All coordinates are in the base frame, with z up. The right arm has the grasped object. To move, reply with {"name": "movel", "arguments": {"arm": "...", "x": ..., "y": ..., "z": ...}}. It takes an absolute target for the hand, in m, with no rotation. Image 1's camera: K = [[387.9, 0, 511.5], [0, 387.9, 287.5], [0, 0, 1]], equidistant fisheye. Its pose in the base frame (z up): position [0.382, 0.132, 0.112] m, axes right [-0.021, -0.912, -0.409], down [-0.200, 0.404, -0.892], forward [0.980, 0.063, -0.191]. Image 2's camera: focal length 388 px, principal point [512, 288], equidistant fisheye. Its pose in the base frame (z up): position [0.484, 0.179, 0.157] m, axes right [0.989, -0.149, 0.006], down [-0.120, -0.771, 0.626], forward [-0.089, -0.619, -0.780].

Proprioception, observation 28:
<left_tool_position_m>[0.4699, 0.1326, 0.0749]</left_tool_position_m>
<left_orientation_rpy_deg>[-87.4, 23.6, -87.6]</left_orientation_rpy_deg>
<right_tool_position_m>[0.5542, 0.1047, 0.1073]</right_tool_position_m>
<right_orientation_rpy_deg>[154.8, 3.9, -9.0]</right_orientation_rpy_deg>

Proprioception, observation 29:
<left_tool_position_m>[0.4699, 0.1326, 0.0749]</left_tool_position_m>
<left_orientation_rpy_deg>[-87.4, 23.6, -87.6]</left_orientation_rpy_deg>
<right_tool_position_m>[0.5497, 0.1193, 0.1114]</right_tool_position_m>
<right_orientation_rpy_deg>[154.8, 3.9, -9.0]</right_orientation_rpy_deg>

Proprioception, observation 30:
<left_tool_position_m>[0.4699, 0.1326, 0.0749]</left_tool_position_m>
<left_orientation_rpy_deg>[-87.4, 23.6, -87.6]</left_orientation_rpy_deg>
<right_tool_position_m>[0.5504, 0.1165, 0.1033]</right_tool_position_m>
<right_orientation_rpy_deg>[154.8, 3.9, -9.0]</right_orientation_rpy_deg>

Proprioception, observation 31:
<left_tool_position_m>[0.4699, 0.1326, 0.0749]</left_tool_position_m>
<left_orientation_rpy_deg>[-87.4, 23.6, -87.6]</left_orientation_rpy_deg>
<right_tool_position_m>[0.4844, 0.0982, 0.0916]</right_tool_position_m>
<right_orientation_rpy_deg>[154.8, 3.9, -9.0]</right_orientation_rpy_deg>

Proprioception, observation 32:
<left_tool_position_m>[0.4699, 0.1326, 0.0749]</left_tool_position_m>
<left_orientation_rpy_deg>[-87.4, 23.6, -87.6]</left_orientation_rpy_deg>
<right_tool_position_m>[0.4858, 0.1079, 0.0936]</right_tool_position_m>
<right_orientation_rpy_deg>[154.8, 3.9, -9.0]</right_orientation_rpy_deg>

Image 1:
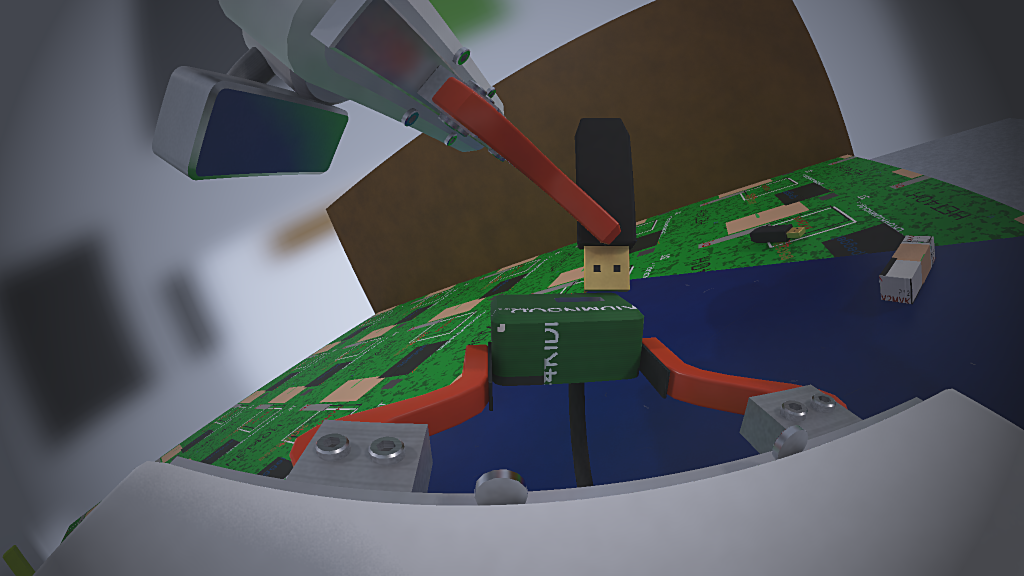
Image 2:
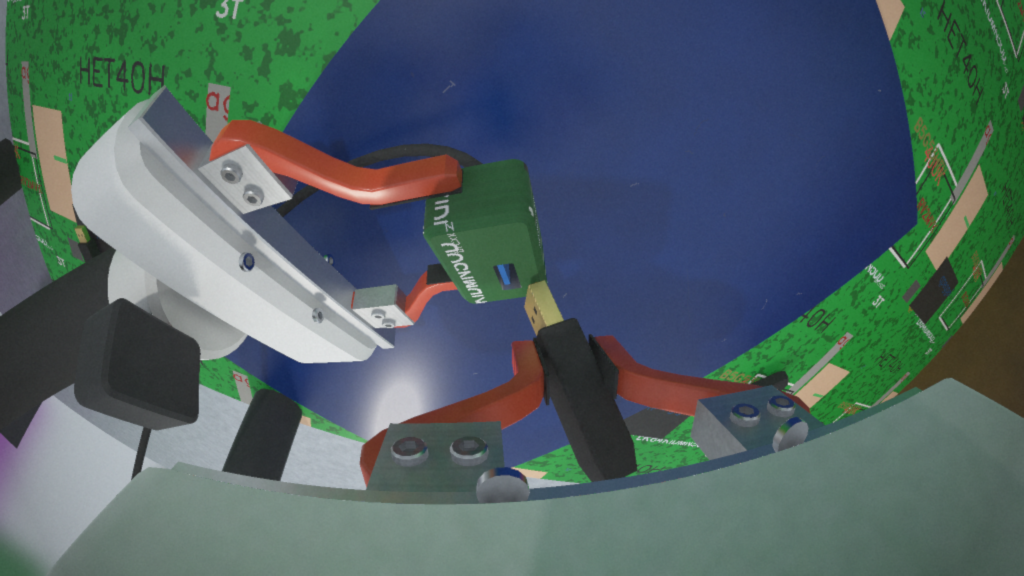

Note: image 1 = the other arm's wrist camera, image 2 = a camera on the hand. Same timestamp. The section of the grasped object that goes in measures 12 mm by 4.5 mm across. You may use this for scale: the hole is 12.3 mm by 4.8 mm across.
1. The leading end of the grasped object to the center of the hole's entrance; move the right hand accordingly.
{"name": "movel", "arguments": {"arm": "right", "x": 0.4804, "y": 0.1160, "z": 0.0962}}
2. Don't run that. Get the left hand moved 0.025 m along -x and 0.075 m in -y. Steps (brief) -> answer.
Now at [0.4699, 0.1326, 0.0749]
Move by [-0.0250, -0.0750, 0.0000]
x: 0.4699 - 0.0250 = 0.4449
y: 0.1326 - 0.0750 = 0.0576
z: 0.0749 + 0.0000 = 0.0749
So: {"name": "movel", "arguments": {"arm": "left", "x": 0.4449, "y": 0.0576, "z": 0.0749}}
